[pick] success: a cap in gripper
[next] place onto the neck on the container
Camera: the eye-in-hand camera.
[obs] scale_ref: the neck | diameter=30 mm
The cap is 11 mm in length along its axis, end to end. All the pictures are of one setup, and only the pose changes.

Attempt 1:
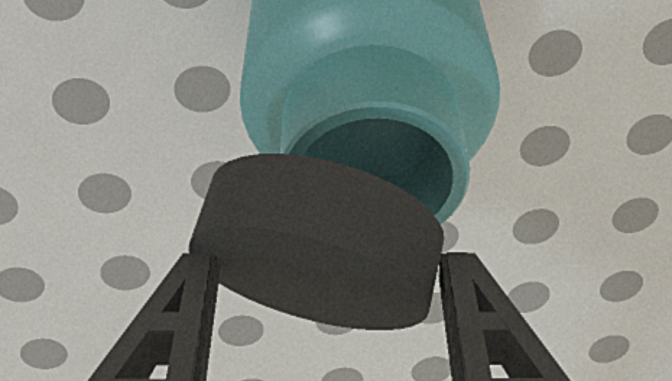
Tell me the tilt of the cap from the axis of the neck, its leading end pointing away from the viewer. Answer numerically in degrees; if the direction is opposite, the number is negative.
-23

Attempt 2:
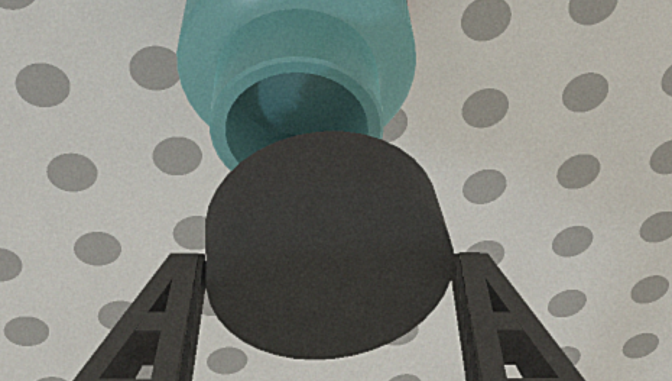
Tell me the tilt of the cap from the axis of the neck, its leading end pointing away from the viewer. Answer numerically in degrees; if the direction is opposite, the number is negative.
1

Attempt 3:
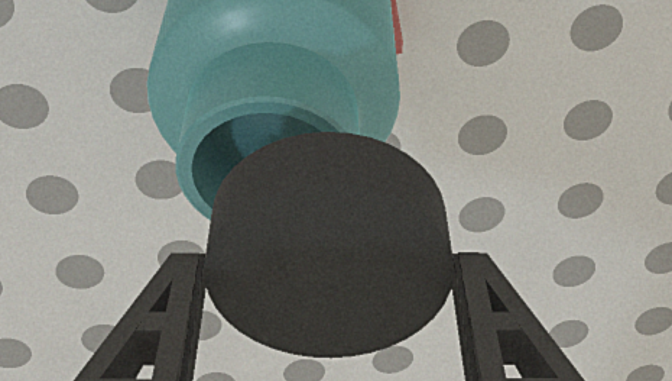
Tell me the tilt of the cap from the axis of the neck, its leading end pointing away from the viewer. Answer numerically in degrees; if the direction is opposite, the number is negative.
0

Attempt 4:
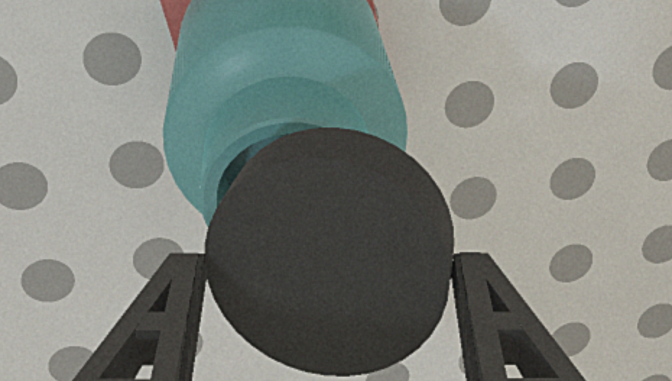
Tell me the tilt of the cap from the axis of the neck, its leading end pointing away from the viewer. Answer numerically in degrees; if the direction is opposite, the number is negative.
7

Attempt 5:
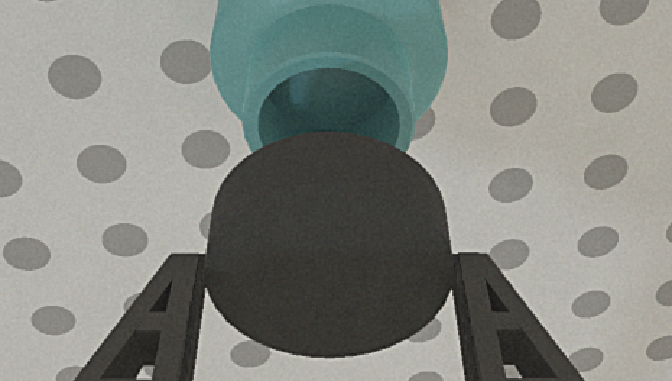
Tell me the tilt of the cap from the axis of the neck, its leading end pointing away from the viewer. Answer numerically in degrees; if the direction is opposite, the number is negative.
0

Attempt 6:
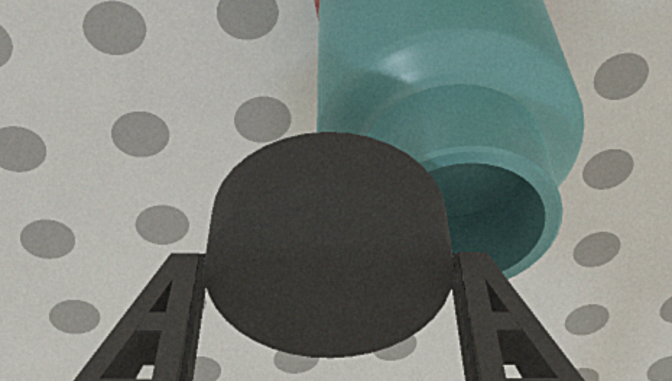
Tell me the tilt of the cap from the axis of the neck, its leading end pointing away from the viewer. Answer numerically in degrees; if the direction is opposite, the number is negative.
0

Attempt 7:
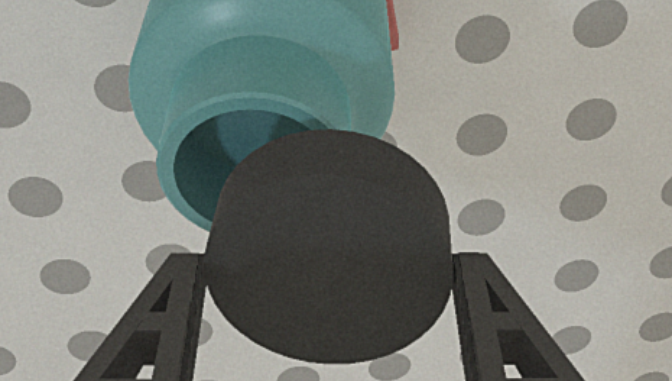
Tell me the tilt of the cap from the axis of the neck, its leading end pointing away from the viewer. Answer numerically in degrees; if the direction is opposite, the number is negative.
4

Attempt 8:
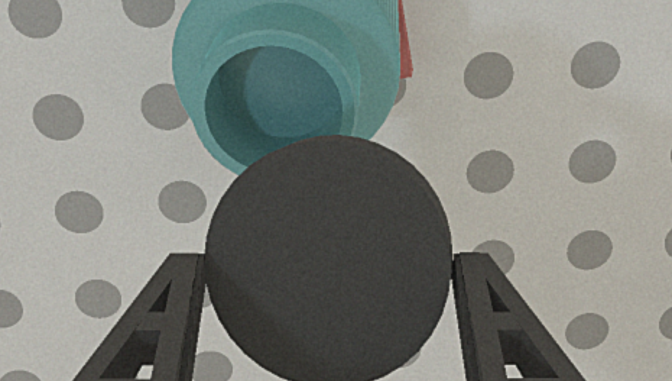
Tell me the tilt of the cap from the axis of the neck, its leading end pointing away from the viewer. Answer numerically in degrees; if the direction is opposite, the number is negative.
20
